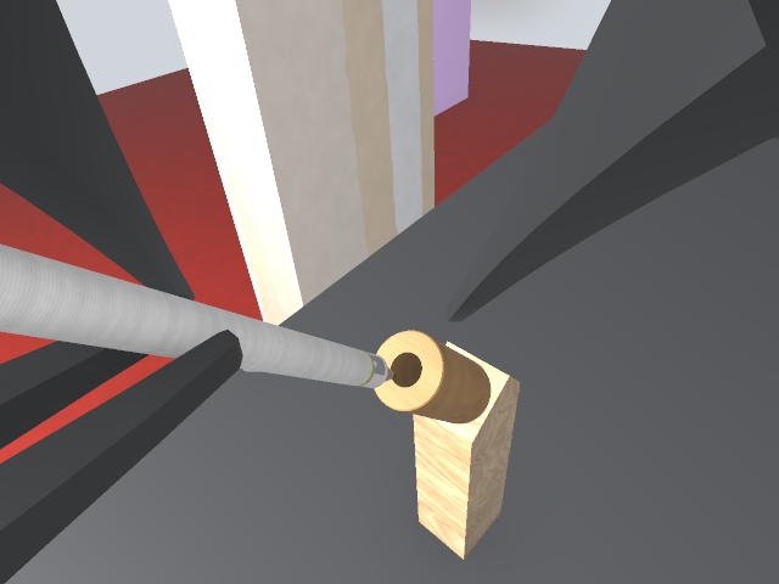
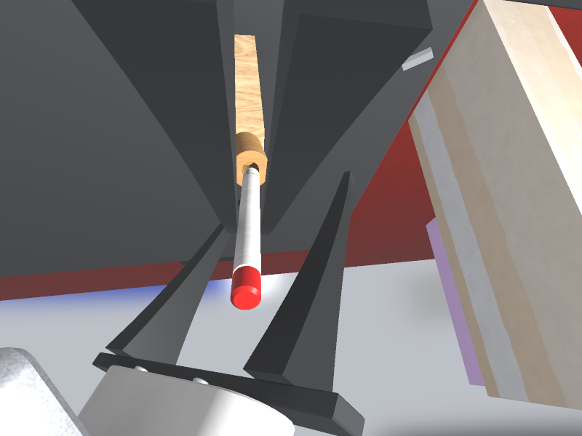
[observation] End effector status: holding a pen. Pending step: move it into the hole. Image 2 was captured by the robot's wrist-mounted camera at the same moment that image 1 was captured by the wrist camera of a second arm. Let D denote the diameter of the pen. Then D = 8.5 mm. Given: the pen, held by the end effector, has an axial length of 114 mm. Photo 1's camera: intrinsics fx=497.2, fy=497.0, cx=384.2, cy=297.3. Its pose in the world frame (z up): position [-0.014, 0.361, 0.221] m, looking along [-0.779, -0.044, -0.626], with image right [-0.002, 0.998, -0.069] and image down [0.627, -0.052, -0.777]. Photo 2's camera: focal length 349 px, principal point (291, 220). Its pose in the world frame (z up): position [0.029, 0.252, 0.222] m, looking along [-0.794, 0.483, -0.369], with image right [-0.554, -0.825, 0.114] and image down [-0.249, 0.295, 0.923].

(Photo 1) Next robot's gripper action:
Tilt the pen's back end 3 deg up in the image and 6 deg away from the camera, pivoting on its leading end. Shift the pen 3 mm up in the image and 1 mm toward the camera. Then slide it straight in.
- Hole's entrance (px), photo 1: (405, 369)
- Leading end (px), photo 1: (394, 376)
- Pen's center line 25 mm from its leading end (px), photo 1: (351, 366)
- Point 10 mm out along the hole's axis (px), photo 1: (388, 362)
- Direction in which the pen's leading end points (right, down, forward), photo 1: [0.42, 0.23, 0.88]
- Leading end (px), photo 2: (251, 167)
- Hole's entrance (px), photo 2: (250, 170)
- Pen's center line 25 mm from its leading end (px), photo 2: (250, 183)
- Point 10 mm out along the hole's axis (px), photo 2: (252, 176)
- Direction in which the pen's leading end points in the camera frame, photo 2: [-0.09, -0.45, 0.89]
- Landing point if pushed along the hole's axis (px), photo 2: (251, 165)
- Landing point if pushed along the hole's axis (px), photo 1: (399, 378)

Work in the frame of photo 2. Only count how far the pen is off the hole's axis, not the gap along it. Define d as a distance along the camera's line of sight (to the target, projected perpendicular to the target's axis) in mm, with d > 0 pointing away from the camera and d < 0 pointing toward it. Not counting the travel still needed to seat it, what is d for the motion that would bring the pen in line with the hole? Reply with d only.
3

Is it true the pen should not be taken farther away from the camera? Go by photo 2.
No
